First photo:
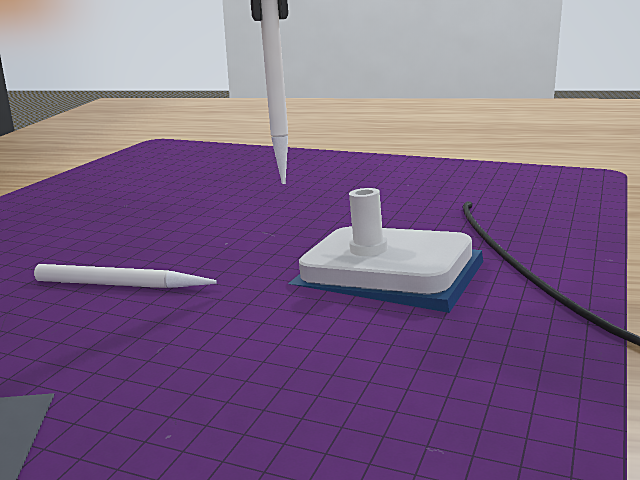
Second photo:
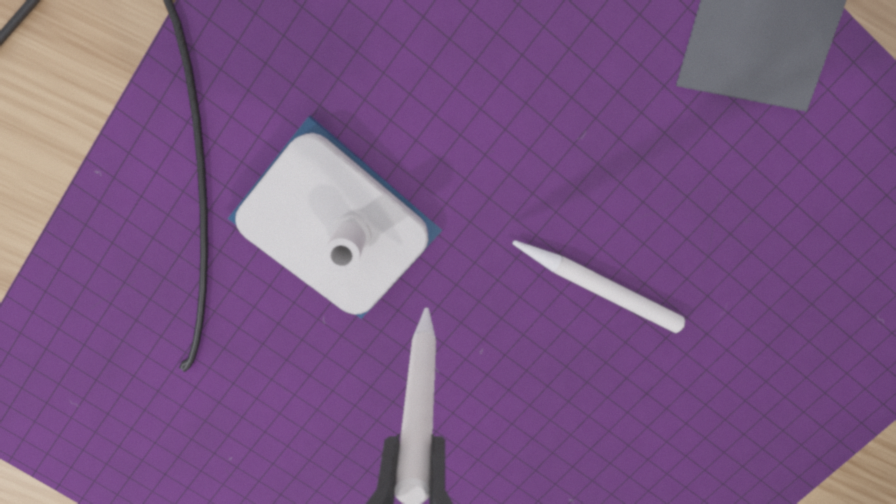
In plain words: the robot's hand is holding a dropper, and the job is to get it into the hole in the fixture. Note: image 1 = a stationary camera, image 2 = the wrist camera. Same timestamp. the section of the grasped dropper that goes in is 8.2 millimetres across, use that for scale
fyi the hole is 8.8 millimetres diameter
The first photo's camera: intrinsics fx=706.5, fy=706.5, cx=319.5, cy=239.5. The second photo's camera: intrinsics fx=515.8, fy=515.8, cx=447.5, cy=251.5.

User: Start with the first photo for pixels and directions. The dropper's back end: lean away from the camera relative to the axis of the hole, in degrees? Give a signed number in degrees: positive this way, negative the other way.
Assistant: 4.0

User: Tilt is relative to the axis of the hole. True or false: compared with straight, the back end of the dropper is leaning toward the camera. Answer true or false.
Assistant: false

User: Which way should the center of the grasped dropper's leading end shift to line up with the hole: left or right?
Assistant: right

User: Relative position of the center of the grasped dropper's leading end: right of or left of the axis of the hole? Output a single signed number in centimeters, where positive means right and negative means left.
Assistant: -3.8

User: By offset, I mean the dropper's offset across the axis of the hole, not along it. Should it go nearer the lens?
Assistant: Yes

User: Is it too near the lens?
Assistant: No
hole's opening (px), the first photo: (364, 192)
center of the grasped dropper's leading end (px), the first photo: (283, 183)
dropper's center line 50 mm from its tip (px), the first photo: (274, 78)
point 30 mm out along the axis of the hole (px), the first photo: (359, 128)
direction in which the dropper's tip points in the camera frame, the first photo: [0.07, 0.96, 0.26]
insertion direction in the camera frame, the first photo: [0.10, 0.94, 0.33]
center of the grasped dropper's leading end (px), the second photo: (426, 309)
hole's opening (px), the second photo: (341, 255)
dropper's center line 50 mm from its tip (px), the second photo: (420, 386)
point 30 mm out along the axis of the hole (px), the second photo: (328, 284)
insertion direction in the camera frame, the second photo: [-0.05, -0.32, 0.95]
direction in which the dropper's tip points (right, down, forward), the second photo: [0.00, -0.38, 0.93]
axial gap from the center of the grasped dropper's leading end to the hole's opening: 0.5 cm
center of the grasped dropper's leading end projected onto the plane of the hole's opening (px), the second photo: (426, 304)
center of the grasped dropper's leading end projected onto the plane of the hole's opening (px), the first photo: (284, 193)
